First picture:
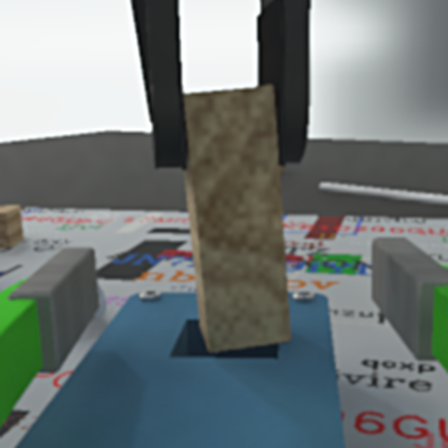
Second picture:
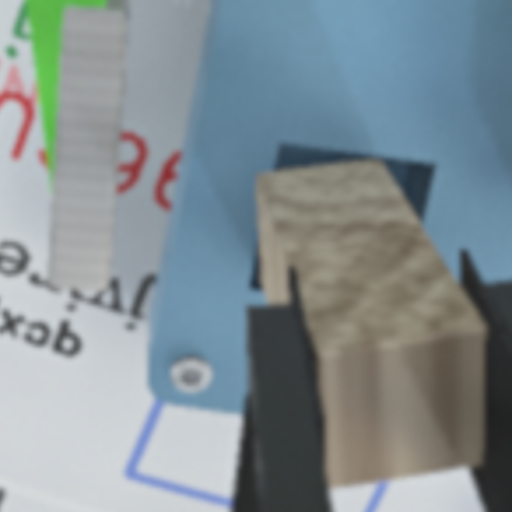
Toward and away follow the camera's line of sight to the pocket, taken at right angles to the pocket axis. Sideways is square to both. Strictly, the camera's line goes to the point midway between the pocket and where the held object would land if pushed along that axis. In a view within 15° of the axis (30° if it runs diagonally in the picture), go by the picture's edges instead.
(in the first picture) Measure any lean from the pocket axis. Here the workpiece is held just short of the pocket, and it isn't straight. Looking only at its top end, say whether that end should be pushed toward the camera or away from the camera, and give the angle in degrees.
Toward the camera, 3°
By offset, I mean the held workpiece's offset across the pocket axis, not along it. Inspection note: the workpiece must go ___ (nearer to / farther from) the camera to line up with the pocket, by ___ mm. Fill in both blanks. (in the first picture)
Farther from, 0.9 mm
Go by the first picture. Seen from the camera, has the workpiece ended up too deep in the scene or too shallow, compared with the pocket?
Too shallow
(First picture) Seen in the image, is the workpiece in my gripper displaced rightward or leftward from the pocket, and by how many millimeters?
Rightward, 3.0 mm
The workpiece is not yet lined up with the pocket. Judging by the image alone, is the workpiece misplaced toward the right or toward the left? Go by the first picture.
Toward the right
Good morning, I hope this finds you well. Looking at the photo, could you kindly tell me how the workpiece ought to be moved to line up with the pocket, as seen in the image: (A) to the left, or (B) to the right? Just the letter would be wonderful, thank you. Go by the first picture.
A
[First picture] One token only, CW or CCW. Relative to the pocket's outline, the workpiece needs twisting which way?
CW
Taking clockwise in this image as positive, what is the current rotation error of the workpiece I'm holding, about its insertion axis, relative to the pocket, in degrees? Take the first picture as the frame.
-15°
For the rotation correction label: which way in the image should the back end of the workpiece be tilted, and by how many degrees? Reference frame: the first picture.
Right, 3°
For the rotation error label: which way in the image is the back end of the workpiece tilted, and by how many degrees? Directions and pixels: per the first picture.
Left, 3°
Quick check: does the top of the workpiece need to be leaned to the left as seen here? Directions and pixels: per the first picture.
No.
